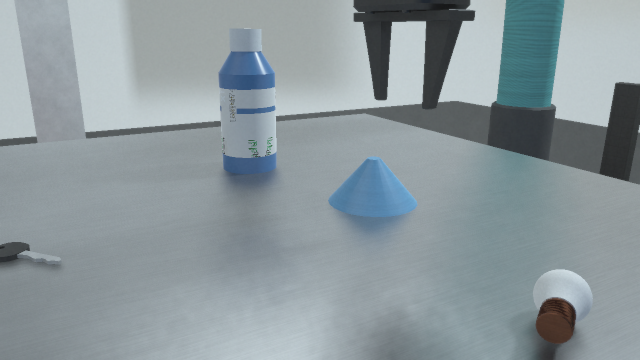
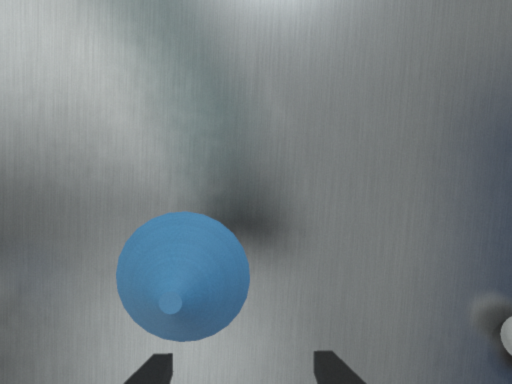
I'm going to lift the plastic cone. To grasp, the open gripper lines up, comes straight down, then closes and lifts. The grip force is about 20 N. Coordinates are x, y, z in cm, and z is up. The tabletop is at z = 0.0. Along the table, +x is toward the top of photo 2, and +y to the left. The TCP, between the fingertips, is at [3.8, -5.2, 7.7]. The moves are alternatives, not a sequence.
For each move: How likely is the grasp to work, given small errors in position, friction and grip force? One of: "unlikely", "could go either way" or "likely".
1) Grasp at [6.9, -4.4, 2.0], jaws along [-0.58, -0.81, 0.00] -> unlikely
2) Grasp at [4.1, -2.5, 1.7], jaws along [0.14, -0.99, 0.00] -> unlikely
